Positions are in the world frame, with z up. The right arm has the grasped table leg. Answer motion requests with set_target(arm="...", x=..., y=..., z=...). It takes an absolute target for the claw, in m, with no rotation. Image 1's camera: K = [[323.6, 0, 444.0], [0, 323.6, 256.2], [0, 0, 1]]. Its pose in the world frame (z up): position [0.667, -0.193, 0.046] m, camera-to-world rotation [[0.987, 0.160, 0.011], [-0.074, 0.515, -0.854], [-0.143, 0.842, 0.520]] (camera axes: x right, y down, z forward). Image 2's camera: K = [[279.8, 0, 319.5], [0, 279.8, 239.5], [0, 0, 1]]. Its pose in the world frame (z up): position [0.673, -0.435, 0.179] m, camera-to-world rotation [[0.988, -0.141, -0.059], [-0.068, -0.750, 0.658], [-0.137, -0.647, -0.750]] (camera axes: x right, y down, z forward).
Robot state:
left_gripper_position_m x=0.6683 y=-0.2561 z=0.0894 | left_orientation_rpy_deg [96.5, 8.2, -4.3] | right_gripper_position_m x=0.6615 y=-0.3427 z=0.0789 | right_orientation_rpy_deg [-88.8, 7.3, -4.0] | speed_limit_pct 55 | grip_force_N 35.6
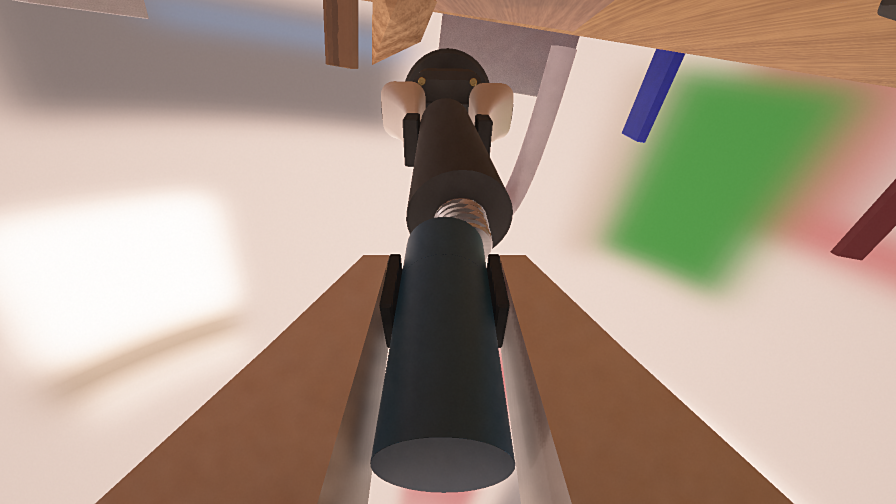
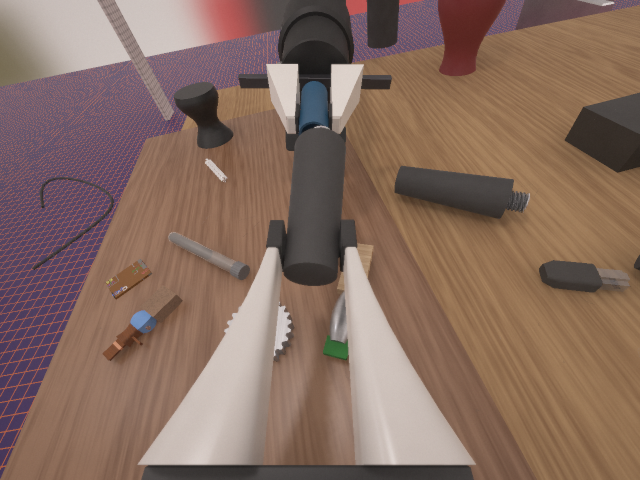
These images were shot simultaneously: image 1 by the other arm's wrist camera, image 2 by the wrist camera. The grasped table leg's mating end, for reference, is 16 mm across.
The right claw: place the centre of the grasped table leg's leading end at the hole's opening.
set_target(arm="right", x=0.6566, y=-0.3398, z=0.0785)

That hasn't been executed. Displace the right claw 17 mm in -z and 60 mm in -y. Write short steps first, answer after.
Now at x=0.6615 y=-0.3427 z=0.0789
Move by x=0.0000 y=-0.0600 z=-0.0170
x: 0.6615 + 0.0000 = 0.6615
y: -0.3427 - 0.0600 = -0.4027
z: 0.0789 - 0.0170 = 0.0619
=> set_target(arm="right", x=0.6615, y=-0.4027, z=0.0619)
